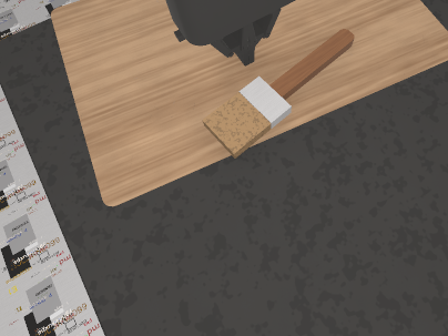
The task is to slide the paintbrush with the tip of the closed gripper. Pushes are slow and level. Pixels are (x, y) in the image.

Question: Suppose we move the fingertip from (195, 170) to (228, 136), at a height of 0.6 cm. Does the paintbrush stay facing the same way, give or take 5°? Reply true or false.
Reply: true
